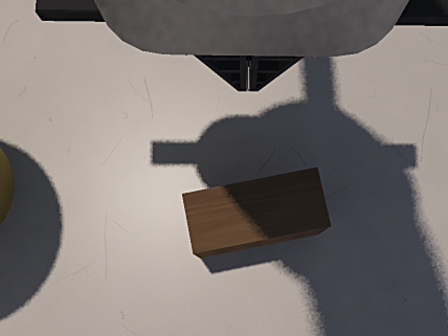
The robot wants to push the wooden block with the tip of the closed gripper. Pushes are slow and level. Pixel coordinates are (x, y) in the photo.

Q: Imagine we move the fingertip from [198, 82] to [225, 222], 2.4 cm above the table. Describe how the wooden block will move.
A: It slides, and turns counterclockwise by about 35° (seen from above).
